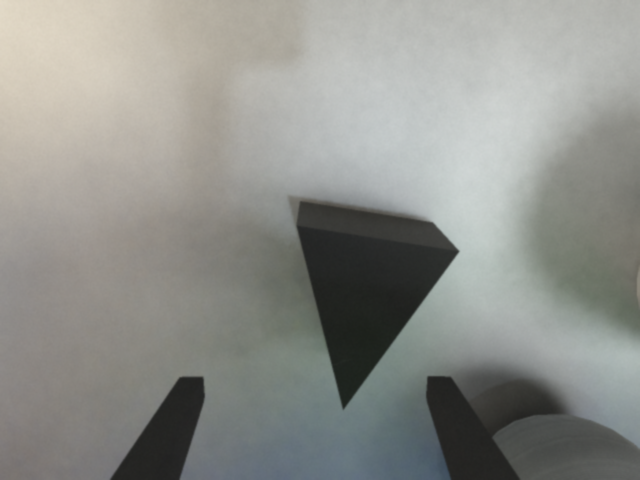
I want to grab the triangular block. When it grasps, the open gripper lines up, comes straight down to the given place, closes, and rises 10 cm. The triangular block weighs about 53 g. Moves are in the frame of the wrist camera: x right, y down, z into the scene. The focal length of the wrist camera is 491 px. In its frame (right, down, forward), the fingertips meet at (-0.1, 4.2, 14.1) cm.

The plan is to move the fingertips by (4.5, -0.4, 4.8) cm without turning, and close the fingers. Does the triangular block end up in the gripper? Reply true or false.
false
